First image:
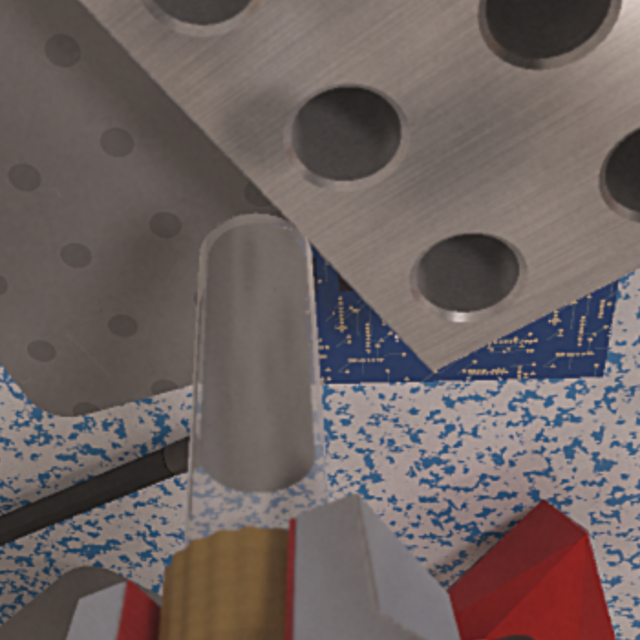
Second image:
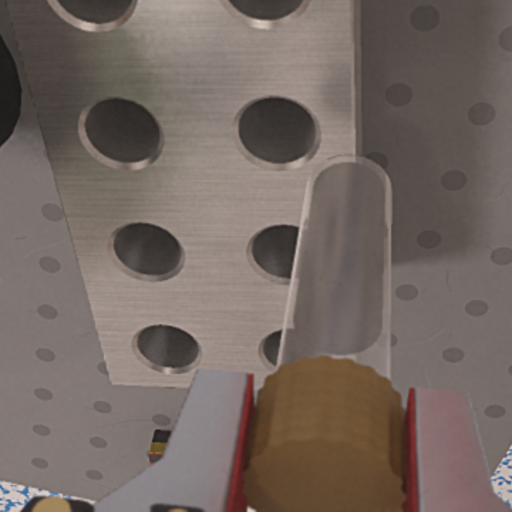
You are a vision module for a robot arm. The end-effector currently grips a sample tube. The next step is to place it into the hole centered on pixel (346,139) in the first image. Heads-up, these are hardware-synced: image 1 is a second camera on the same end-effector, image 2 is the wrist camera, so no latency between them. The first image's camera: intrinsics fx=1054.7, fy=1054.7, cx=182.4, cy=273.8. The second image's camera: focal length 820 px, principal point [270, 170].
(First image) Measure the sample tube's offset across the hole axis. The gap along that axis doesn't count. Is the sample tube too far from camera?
Yes
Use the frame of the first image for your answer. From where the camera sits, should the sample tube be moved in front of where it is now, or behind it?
in front
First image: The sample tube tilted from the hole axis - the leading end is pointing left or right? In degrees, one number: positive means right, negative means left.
-3
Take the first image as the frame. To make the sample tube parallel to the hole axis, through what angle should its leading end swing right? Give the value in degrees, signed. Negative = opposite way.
3
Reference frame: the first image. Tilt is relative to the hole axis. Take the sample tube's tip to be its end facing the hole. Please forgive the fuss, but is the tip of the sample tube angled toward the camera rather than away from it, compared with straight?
Yes
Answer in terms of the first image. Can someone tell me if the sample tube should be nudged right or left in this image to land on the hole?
It should be nudged right.
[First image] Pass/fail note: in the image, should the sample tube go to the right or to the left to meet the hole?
To the right
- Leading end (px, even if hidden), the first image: [255, 253]
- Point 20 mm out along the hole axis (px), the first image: [349, 207]
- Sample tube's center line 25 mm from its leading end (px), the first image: [256, 365]
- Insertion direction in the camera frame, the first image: [0.09, -0.62, 0.78]
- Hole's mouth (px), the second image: [276, 134]
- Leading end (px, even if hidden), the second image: [349, 187]
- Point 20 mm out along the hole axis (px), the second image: [266, 185]
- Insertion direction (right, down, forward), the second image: [0.11, -0.58, 0.81]
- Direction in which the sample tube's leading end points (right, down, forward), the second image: [0.13, -0.53, 0.84]
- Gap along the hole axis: 19.0 mm
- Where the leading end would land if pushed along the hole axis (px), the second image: [351, 138]
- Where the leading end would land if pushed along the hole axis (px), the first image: [259, 187]
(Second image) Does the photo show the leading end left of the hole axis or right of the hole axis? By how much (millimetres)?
Right, 17.5 mm
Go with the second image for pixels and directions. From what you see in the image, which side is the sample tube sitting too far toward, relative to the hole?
The right
